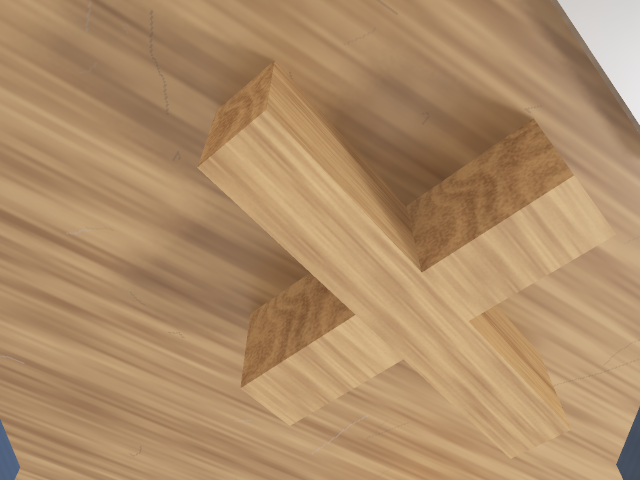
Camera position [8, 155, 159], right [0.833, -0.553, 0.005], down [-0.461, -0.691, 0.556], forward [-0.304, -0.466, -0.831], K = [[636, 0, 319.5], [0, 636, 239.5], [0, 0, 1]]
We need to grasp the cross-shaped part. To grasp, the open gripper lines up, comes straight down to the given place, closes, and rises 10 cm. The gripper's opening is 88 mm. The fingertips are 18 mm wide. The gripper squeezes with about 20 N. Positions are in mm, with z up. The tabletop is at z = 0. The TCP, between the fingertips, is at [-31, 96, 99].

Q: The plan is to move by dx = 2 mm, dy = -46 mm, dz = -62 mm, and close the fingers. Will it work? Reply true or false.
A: false
